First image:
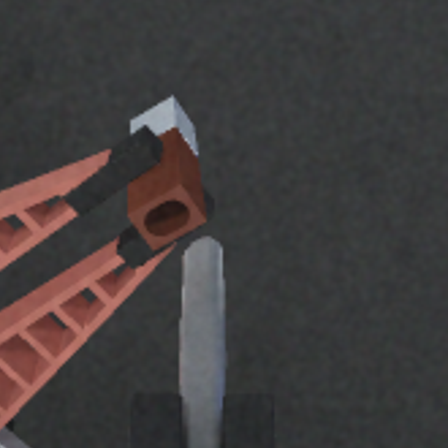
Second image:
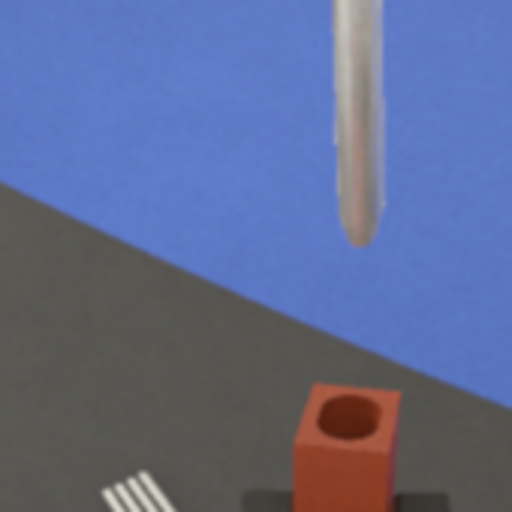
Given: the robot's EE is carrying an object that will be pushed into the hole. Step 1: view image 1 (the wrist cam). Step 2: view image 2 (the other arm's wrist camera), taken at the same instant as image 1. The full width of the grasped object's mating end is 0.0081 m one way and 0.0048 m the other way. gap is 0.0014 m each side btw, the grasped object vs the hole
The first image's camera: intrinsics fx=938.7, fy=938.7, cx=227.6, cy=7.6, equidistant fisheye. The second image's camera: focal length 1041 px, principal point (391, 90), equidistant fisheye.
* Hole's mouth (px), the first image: (167, 218)
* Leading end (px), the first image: (203, 244)
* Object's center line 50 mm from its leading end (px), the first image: (202, 386)
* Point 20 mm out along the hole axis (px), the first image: (169, 262)
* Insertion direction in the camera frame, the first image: [-0.08, -0.25, 0.96]
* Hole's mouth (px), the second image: (349, 416)
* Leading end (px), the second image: (362, 238)
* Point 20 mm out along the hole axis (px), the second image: (354, 270)
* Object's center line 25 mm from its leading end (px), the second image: (358, 40)
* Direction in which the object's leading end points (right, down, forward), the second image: [0.01, 0.96, 0.27]
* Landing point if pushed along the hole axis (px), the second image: (357, 383)
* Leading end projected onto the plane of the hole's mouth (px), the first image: (197, 200)
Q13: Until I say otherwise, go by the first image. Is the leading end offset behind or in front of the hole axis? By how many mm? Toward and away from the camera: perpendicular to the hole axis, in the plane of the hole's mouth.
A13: In front, 4 mm
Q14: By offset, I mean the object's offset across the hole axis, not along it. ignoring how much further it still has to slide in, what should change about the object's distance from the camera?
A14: make it farther
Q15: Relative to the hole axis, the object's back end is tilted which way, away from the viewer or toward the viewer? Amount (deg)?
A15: Toward, 2 degrees
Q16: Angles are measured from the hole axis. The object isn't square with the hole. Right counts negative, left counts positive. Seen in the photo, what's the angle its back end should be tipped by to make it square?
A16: -3°
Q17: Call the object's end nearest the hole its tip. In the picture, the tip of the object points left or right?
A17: right
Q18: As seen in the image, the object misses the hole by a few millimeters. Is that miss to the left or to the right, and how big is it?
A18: To the right, 7 mm
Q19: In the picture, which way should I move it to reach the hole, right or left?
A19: left
